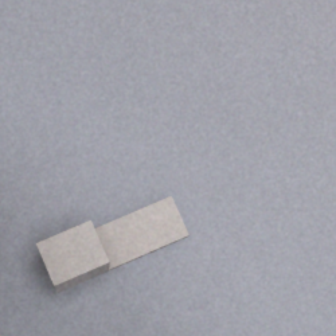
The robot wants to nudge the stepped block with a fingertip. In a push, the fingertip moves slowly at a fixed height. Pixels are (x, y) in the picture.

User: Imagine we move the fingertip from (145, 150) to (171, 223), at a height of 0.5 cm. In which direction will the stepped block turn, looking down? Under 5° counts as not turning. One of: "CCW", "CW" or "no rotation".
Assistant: CW
